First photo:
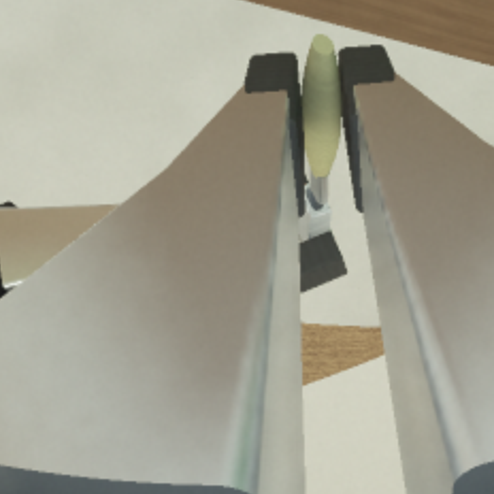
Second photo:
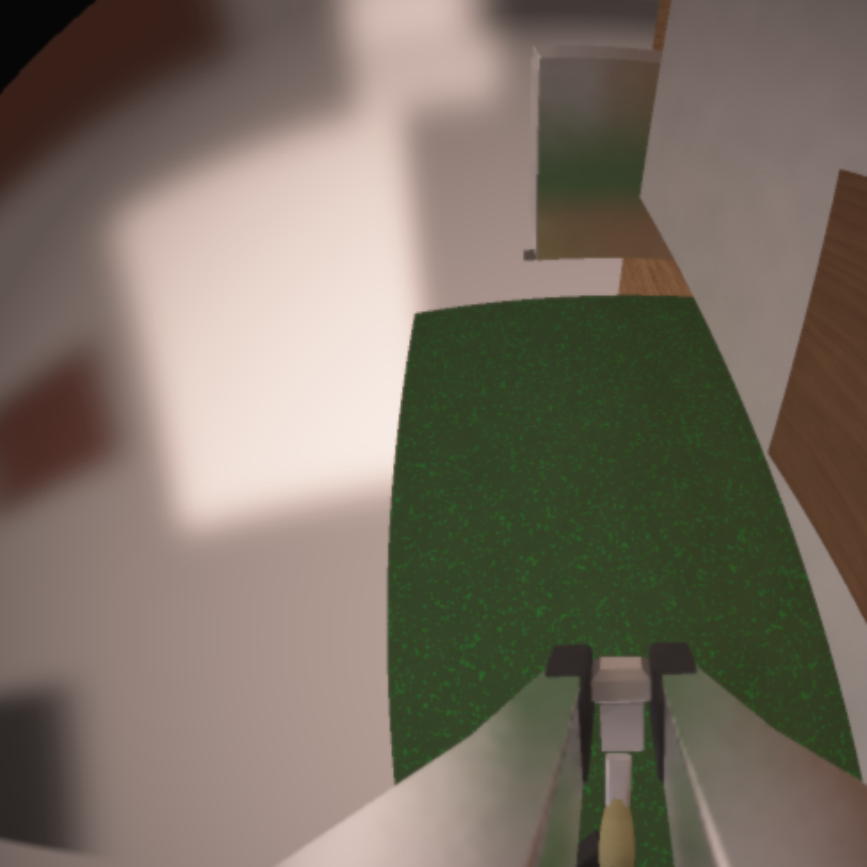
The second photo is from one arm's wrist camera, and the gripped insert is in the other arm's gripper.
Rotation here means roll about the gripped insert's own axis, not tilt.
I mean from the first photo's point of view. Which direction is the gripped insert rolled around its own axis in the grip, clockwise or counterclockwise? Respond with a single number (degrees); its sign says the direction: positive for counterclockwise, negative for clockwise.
23
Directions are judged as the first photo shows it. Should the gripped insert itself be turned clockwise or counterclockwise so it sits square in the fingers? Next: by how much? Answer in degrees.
23° clockwise
